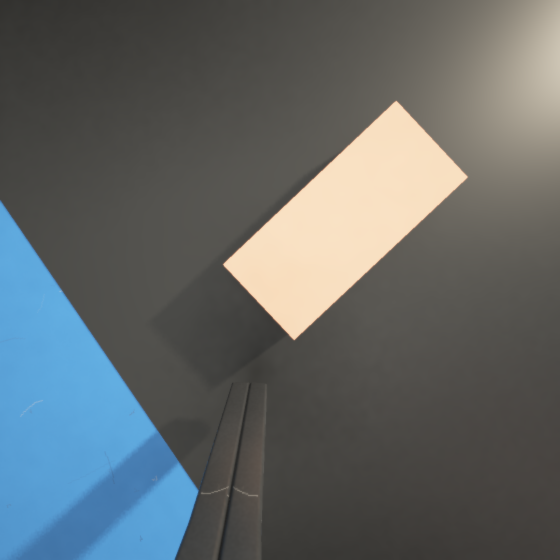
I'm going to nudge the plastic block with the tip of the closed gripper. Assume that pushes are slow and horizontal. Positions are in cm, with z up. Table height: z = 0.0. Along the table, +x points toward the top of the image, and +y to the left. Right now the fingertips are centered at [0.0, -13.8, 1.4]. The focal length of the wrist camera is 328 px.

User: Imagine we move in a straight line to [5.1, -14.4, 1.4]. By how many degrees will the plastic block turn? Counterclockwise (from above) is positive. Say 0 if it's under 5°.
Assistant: -17

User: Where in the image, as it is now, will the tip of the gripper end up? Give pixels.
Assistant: [265, 250]

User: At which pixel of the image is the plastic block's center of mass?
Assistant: [340, 225]

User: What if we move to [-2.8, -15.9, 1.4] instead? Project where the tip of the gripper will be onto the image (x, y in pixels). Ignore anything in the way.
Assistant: [308, 467]
